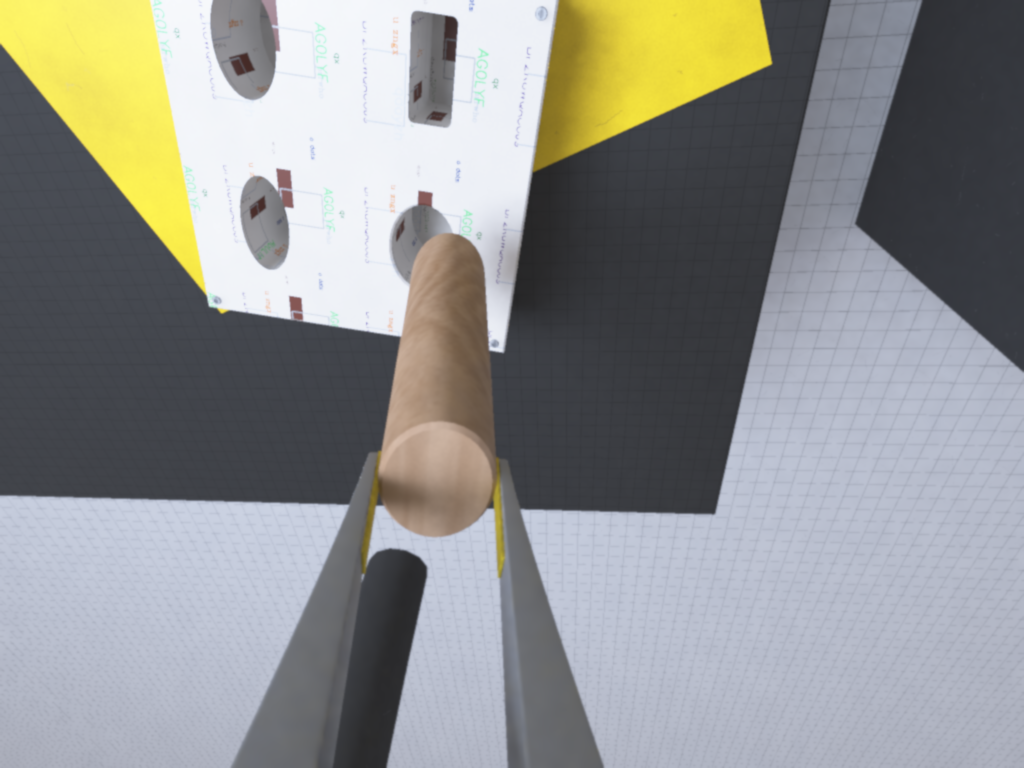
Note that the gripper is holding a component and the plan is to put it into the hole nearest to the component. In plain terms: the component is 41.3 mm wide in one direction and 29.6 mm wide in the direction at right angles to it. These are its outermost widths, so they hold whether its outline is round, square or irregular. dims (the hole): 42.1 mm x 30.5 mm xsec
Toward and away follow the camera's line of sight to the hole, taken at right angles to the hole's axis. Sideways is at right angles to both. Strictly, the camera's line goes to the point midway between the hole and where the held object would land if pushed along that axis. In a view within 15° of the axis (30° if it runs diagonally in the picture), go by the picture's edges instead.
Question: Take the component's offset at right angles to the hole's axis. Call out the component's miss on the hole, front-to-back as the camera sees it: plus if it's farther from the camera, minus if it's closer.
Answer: -11.9 mm
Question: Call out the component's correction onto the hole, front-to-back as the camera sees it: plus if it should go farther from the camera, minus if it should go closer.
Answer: +11.9 mm
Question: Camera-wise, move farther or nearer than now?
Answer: Farther
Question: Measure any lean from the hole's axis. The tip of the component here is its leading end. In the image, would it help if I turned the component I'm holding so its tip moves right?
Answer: Yes
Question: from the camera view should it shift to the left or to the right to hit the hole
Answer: to the left
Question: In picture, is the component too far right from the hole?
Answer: Yes
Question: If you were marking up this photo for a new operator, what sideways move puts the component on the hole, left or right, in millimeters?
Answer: Left, 15.1 mm
